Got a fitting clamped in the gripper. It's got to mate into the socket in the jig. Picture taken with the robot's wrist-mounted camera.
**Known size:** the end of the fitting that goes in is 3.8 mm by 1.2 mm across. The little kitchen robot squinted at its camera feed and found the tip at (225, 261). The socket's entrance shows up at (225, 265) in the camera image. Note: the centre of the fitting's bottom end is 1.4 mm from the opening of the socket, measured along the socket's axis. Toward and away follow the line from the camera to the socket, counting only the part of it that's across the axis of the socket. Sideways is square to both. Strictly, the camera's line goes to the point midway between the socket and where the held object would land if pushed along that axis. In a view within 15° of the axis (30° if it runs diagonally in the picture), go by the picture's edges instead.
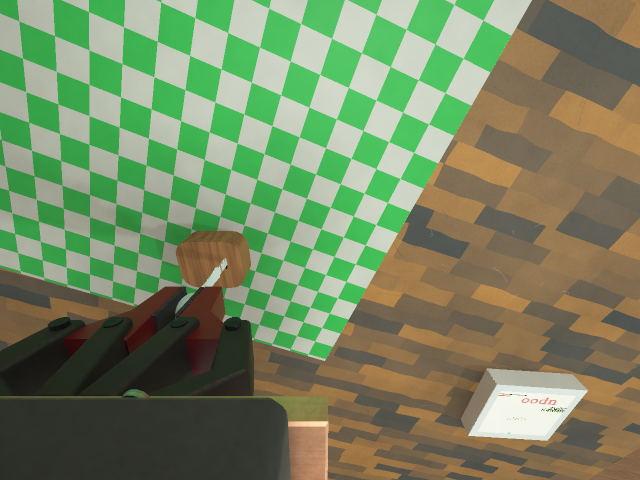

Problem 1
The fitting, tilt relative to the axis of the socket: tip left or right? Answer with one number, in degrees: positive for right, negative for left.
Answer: 1.7
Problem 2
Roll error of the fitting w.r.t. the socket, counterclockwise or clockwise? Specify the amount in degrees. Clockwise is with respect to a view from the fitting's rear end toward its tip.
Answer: Unclear from this view: somewhere between 22.0 degrees clockwise and 15.0 degrees counterclockwise. A closer look or another angle would help.
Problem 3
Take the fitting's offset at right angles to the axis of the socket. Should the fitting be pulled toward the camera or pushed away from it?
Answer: pushed
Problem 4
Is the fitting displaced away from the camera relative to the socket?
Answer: No
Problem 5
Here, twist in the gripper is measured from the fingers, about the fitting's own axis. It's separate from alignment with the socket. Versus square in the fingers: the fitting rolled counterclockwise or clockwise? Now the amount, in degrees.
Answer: Hard to tell from this view: probably between 26.0 degrees clockwise and 12.0 degrees counterclockwise. I'd look again from closer, or from another side.
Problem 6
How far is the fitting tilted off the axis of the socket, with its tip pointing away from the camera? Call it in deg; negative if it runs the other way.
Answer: -2.1
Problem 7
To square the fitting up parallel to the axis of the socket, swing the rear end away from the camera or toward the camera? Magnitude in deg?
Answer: 2.1 degrees toward
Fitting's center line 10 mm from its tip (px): (217, 272)
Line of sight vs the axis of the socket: 37.3 degrees
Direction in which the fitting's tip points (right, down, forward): [0.06, -0.44, 0.89]
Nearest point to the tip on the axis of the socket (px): (224, 267)
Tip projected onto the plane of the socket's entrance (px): (226, 260)
